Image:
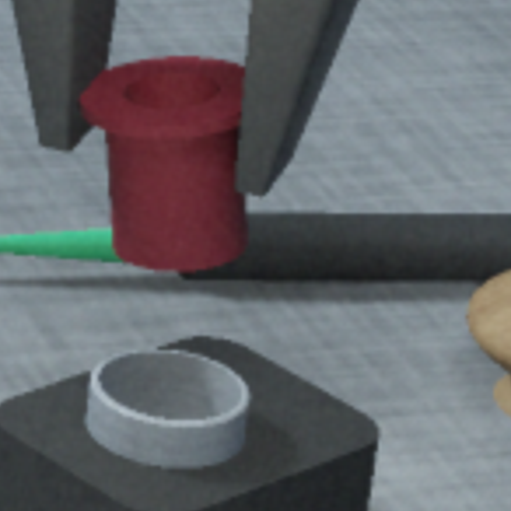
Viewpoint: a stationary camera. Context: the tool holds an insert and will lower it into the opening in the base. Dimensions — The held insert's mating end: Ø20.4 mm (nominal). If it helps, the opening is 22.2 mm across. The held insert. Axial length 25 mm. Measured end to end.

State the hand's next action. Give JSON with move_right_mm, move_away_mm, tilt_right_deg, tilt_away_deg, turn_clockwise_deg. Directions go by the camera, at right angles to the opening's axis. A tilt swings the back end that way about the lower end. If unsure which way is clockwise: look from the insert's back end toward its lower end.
{"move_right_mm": 1.0, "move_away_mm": 4.0, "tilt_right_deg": 9, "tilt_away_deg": -1, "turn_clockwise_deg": 0}
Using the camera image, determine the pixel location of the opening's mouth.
(170, 385)
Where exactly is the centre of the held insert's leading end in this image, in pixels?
(180, 243)
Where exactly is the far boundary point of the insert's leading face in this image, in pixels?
(183, 215)
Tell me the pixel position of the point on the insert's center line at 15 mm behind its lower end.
(175, 152)
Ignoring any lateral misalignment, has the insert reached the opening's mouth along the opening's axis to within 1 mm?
No
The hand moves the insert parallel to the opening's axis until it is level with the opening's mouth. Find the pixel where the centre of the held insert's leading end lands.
(161, 396)
